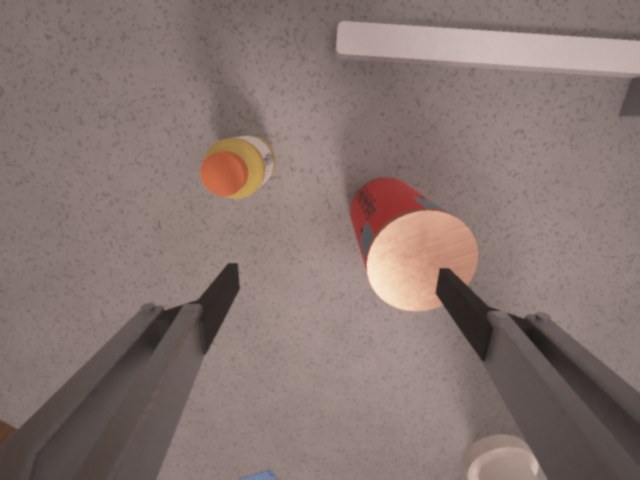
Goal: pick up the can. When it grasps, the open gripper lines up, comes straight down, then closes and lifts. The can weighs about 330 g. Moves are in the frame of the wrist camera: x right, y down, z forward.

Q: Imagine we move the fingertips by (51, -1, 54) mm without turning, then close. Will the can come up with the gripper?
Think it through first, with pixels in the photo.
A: Open fingertips: (335, 265) and (482, 268)
Their height above the table: 101 mm
Way in: clear.
The fingers overlap it by 21 mm from their tips.
Width at the pads: 64 mm
Once gripped, the pads press on it about 10° from head-on.
Weight: about 330 g
Center of mass: (398, 231), 12 mm horizontally from the middle of where it's gripped
The pads can hold that.
Answer: Yes
